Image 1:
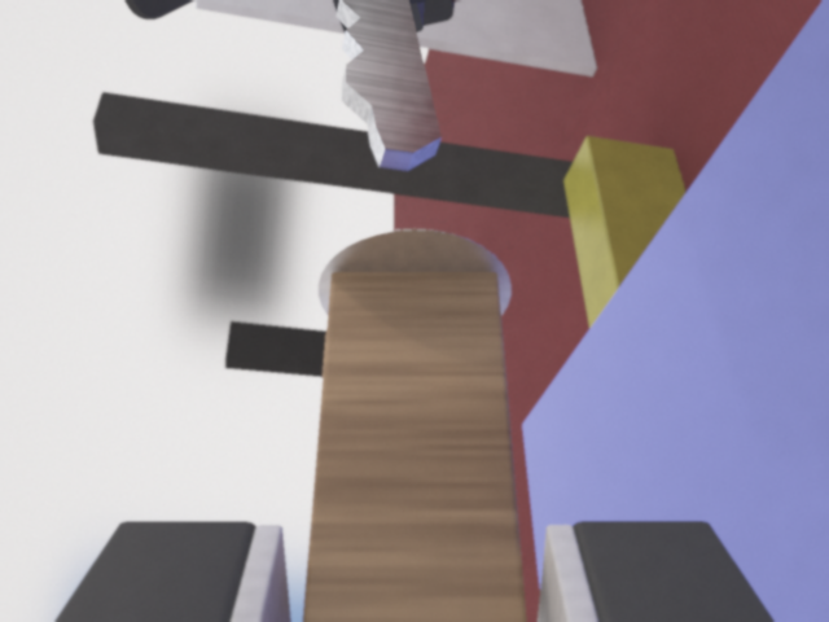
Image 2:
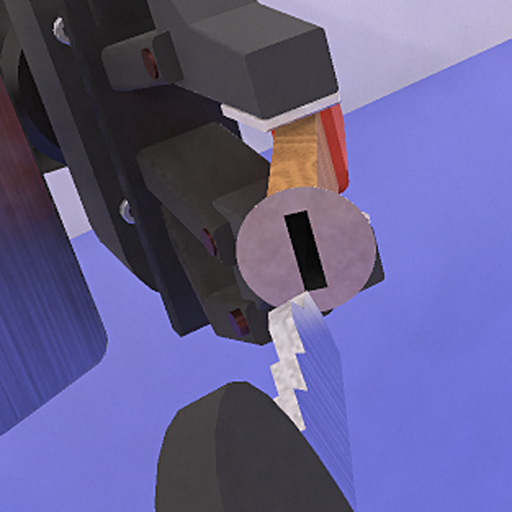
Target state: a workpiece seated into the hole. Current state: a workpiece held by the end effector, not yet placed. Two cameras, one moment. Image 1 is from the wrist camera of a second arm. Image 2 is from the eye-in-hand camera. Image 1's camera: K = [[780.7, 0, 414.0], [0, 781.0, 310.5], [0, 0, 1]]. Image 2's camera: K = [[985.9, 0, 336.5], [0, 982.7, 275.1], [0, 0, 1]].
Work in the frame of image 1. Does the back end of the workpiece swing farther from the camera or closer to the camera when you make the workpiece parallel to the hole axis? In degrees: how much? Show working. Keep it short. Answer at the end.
Leading end at x=396, y=159
20 mm back along its center line: x=375, y=39
If it were straight, that would be at x=398, y=30
The difference has a component of 8.8 px farther from the camera
At about 8.36 px/mm, that's 8.8 / 8.36 = 1.1 mm
Its back end leans asin(1.1 / 20) = 3° that way, so its leading end points closer to the camera
=> Closer, 3 degrees

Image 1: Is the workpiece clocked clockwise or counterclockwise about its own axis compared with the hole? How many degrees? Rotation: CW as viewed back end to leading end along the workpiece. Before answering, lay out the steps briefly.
Across its leading end, its midline runs from x=381, y=157 to x=410, y=161
Matched to the hole, that would run from x=381, y=161 to x=411, y=158
So it's rolled about 16° counterclockwise
=> Counterclockwise, 16 degrees

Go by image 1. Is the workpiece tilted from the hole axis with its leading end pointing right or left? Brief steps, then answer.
Leading end at x=396, y=159
20 mm back along its center line: x=375, y=39
If it were straight, that would be at x=398, y=30
The difference has a component of 23.7 px left
At about 9.46 px/mm, that's 23.7 / 9.46 = 2.5 mm
Its back end leans asin(2.5 / 20) = 7° that way, so its leading end points right
=> Right

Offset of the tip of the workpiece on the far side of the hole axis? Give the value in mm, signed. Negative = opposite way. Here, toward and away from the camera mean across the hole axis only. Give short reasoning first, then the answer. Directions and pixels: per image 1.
Image 1: leading end at x=396, y=159, hole at x=414, y=295
Image 2: leading end at x=304, y=307, hole at x=306, y=251
Let g be the gap along the axis, d the offset away from image 1's camera, and s the offset to the right in image 1
s ≈ -1.6 mm
In image 1 it looks 12.2 mm out along the axis: 0.79 g - 0.62 d - 0.01 s = 12.2
In image 2 it looks 0.0 mm across the axis (right is positive): 0.96 d + 0.28 s = 0.0
Solving: g = 15.8 mm, d = 0.5 mm
=> +0.5
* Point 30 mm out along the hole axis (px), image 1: x=414, y=60
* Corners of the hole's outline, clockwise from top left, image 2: x=283, y=215, x=306, y=210, x=327, y=287, x=305, y=291
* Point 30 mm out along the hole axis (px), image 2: x=303, y=411
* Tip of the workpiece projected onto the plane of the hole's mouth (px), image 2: x=306, y=237
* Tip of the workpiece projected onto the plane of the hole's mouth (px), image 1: x=393, y=298
